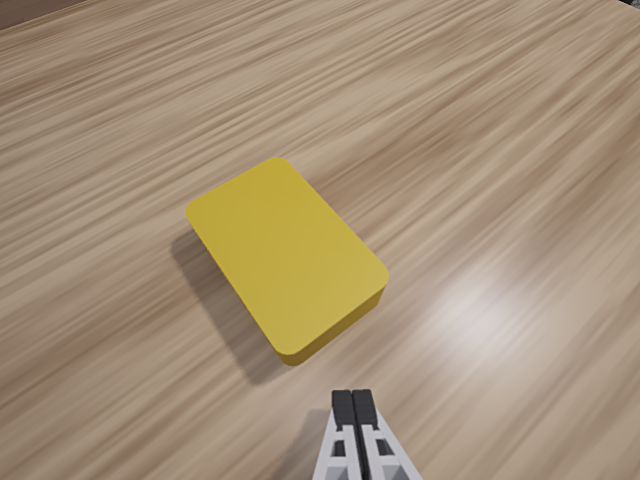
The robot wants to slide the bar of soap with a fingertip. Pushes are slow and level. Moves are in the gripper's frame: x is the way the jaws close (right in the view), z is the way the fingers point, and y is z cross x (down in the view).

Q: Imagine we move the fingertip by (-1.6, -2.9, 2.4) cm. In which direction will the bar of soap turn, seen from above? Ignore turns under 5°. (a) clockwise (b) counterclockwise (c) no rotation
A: c

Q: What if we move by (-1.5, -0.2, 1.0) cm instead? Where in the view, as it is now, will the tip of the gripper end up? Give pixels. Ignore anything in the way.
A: (307, 383)

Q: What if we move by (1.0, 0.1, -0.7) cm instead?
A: (386, 419)
